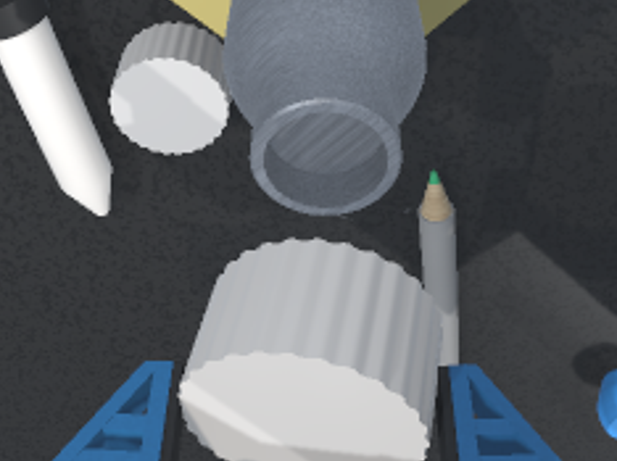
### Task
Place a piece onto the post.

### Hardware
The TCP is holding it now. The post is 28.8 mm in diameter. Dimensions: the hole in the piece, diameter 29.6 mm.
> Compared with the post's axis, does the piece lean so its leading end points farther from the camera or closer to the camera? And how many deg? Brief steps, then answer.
Leading end at (326, 321)
10 mm back along its center line: (313, 375)
If it were straight, that would be at (326, 376)
The difference has a component of 0.2 px farther from the camera
At about 4.13 px/mm, that's 0.2 / 4.13 = 0.0 mm
Its back end leans asin(0.0 / 10) = 0° that way
So: 0 degrees
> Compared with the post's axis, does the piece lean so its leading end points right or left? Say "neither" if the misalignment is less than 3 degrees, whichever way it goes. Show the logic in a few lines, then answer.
Leading end at (326, 321)
10 mm back along its center line: (313, 375)
If it were straight, that would be at (326, 376)
The difference has a component of 12.9 px left
At about 7.18 px/mm, that's 12.9 / 7.18 = 1.8 mm
Its back end leans asin(1.8 / 10) = 10° that way, so its leading end points right
So: right
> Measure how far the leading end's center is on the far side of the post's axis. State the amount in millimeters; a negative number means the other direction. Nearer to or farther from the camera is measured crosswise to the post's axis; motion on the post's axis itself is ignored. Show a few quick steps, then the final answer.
Leading end at (326, 321), post at (325, 162)
Gap along the axis ≈ 43.2 mm
Pushed straight on, it lands at (325, 137)
Its miss has a component of 24.9 px closer to the camera
Scale that way ≈ 4.16 px/mm
Offset = 24.9 / 4.16 = 6.0 mm
So: -6.0
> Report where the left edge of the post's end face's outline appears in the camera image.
(252, 162)
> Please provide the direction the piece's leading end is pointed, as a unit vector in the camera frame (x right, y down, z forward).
[0.20, -0.69, 0.70]
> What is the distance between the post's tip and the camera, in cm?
15.9 cm
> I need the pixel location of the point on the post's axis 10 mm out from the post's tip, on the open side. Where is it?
(326, 198)
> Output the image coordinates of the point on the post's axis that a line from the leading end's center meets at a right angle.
(326, 345)
